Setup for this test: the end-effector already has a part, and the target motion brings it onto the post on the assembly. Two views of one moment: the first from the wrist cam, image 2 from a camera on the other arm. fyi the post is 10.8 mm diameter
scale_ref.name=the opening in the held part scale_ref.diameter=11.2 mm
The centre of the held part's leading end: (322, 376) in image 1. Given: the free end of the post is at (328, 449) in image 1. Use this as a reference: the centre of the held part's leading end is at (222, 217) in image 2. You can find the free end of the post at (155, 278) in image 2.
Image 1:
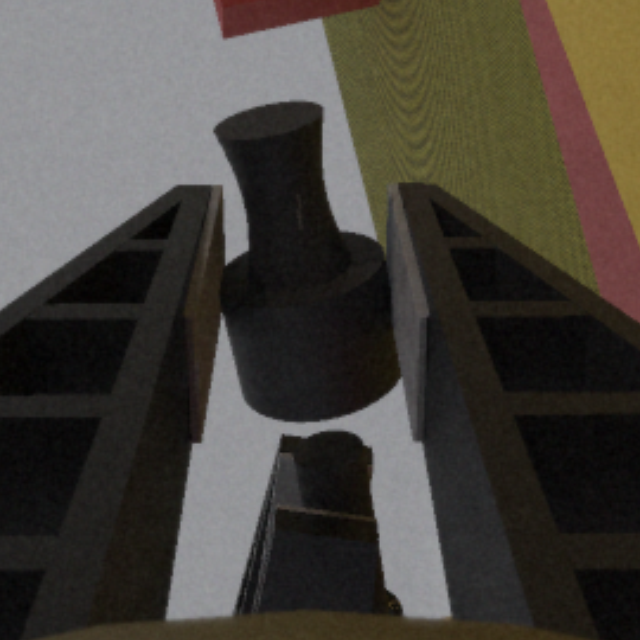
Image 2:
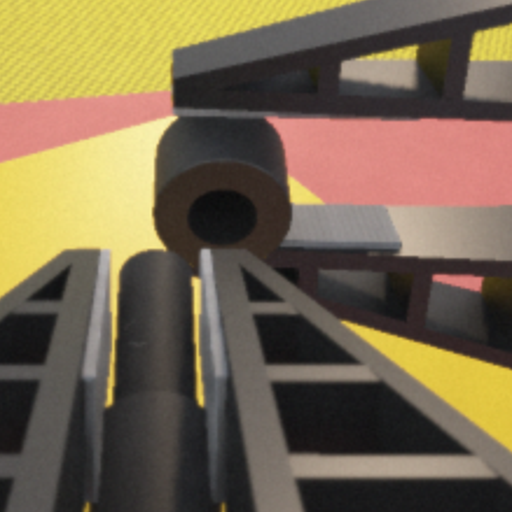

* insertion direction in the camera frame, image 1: [0.15, 0.93, 0.34]
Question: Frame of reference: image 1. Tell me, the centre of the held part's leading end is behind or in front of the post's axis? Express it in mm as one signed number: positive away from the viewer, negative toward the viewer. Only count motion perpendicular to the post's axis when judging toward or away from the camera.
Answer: -10.7
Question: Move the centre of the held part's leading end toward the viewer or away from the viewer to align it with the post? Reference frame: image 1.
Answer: away
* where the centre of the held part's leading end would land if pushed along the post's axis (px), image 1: (341, 490)
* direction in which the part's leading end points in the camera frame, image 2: [-0.01, 0.63, -0.78]
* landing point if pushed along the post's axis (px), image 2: (228, 289)
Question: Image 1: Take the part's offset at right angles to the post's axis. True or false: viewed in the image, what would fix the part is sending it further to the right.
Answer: False
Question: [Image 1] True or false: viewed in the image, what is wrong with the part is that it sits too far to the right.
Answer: True
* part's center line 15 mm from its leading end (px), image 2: (220, 165)
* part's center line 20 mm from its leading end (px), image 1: (294, 244)
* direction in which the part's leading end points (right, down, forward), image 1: [0.19, 0.91, 0.36]
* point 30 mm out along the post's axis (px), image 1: (298, 269)
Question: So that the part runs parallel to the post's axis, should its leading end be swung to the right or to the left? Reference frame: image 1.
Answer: left
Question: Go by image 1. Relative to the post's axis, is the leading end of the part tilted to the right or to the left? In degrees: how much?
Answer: 2° right
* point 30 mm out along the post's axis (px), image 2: (156, 169)
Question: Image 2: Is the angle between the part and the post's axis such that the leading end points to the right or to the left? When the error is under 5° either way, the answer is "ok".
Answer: ok
